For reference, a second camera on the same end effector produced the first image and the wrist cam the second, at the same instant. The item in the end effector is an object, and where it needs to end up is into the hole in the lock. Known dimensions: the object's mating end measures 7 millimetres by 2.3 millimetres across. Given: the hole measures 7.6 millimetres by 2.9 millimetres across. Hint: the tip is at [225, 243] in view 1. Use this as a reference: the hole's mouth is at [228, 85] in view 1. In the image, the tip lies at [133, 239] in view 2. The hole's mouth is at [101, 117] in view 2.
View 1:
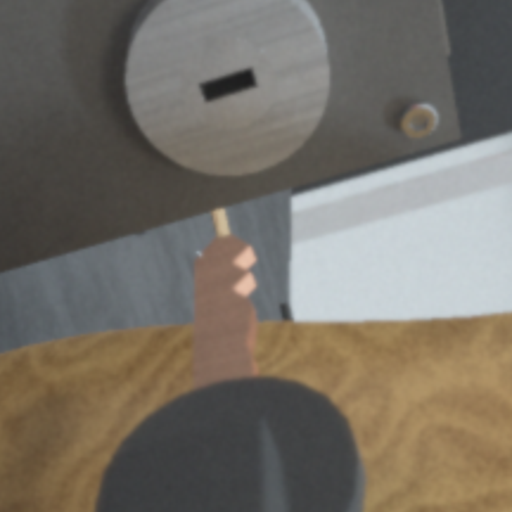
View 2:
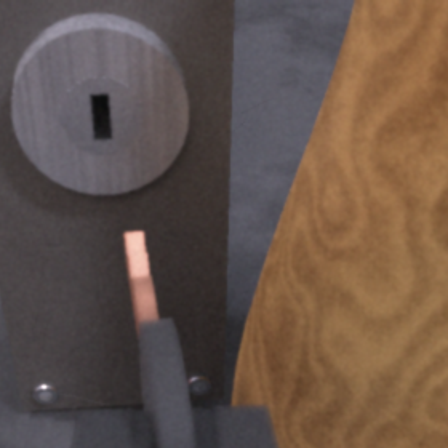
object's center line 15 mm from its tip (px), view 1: [226, 331]
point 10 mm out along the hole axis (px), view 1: [229, 124]
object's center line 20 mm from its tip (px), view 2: [149, 337]
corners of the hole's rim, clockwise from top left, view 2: [89, 94], [108, 93], [112, 139], [94, 140]
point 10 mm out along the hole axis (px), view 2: [102, 151]
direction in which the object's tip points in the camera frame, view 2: [-0.15, -0.77, 0.62]
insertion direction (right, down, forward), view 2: [-0.09, -0.75, 0.65]
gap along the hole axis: 30 mm
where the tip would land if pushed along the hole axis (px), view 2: [125, 128]
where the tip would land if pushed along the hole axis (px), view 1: [222, 114]

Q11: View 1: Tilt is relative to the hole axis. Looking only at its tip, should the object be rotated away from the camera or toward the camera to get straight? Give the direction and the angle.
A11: Away from the camera, 4°

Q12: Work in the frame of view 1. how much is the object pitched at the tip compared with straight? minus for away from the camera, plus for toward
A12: +4°

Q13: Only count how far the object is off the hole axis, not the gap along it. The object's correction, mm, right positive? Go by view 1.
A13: 1 mm

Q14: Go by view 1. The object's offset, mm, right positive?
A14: -1 mm

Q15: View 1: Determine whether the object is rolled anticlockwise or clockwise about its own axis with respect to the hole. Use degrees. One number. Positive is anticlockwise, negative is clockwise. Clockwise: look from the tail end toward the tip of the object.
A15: 0

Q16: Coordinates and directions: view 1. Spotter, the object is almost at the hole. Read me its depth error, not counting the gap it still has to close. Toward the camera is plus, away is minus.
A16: -4 mm
